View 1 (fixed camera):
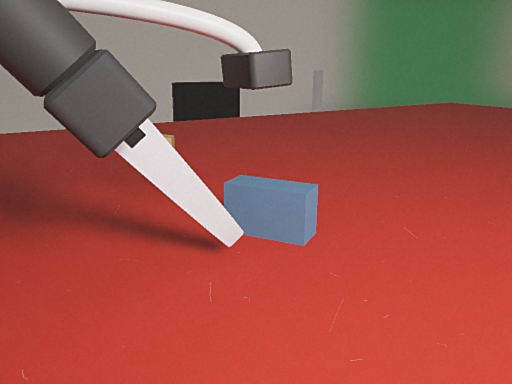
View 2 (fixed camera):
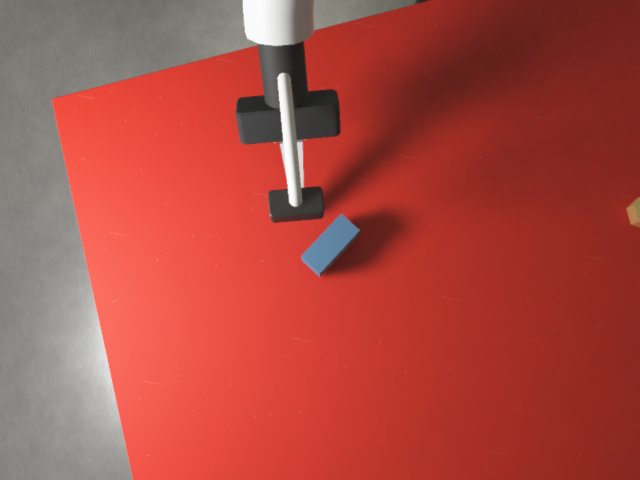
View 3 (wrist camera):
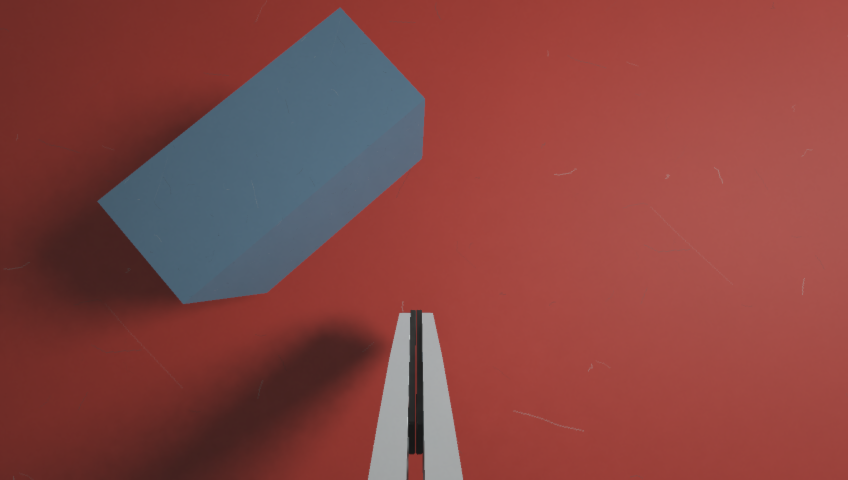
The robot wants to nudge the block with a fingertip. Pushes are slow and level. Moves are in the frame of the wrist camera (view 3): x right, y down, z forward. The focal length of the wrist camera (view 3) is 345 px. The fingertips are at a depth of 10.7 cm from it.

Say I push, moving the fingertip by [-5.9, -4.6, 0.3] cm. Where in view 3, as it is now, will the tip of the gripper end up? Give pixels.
[230, 179]

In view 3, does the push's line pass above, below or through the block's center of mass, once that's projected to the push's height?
Below it

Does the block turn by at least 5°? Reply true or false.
true

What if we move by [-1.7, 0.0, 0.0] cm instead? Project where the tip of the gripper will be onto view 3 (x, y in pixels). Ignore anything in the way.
[359, 326]
